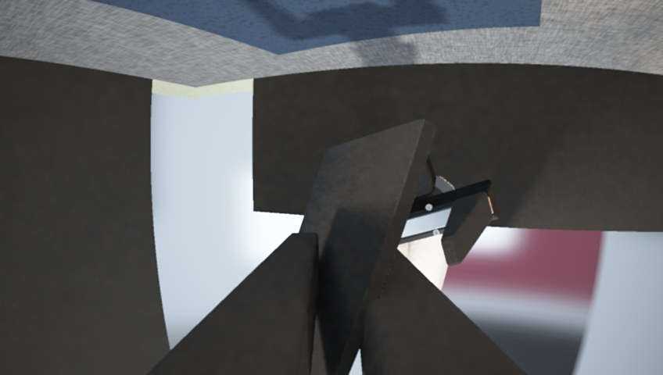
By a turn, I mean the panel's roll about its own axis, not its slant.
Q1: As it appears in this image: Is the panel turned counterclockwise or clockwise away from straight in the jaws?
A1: Clockwise
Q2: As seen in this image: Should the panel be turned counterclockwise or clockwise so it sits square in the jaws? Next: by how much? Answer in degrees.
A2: 18.9 degrees counterclockwise
